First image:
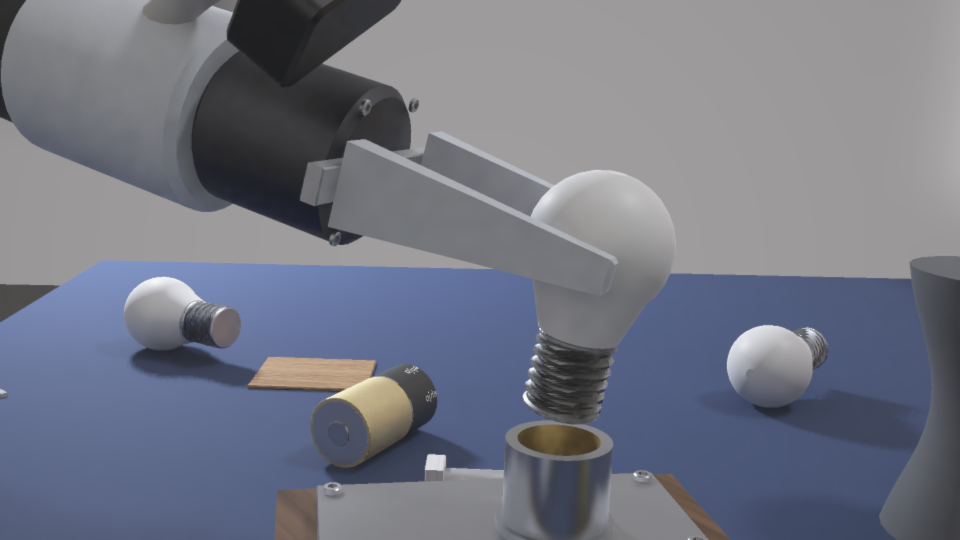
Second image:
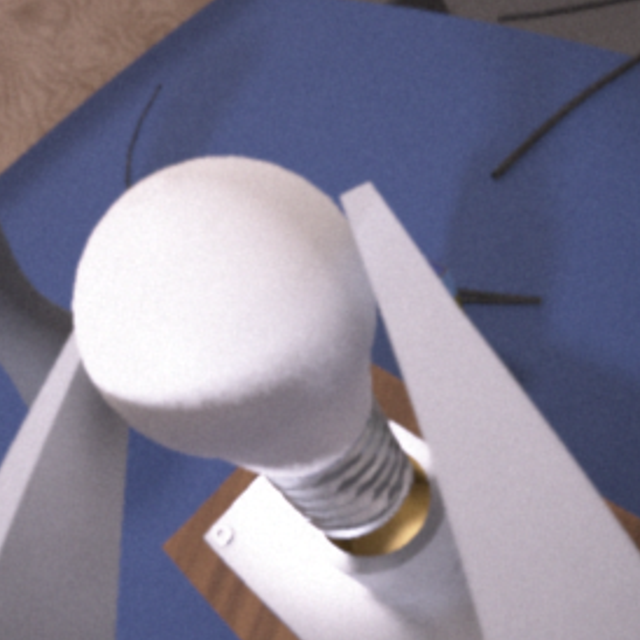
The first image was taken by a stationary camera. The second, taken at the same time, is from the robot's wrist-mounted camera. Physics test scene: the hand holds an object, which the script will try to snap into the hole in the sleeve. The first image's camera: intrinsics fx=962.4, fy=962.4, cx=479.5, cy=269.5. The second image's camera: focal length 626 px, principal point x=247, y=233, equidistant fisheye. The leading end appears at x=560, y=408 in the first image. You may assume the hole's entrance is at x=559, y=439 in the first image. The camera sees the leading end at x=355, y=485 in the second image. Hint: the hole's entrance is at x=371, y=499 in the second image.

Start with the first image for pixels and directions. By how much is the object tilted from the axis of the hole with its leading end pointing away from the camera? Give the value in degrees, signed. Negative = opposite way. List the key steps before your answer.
If it were straight, the object would be seen about 71° from end-on
It's seen about 68° from end-on
Its rear end leans 71 - 68 = 3° closer to the camera, so its leading end points farther from the camera
Answer: +3
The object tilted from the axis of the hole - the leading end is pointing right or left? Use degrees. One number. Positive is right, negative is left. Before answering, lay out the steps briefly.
Leading end at x=560, y=408
50 mm back along its center line: x=596, y=260
If it were straight, that would be at x=569, y=254
The difference has a component of 27.0 px right
At about 3.25 px/mm, that's 27.0 / 3.25 = 8.3 mm
Its rear end leans asin(8.3 / 50) = 10° that way, so its leading end points left
Answer: -10
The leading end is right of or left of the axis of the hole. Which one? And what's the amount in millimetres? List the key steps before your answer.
Leading end at x=560, y=408, hole at x=559, y=439
Gap along the axis ≈ 10.5 mm
Pushed straight in, it lands at x=558, y=438
Its miss has a component of 0.5 px left
Scale that way ≈ 3.11 px/mm
Offset = 0.5 / 3.11 = 0.2 mm
Answer: left, 0.2 mm
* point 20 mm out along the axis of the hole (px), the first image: x=562, y=380
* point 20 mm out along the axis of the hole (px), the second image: x=341, y=467
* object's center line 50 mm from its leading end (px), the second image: x=240, y=328
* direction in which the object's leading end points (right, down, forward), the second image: [0.47, 0.75, 0.47]
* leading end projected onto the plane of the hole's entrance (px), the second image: x=370, y=501
